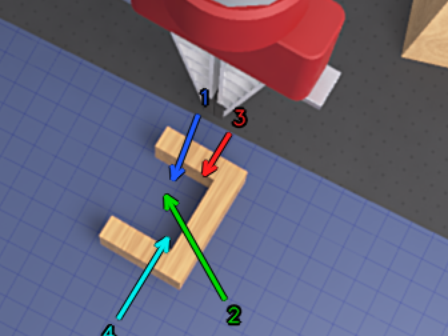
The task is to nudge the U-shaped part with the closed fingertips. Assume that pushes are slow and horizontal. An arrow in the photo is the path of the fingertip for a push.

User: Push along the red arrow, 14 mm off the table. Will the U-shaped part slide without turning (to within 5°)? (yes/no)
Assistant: yes
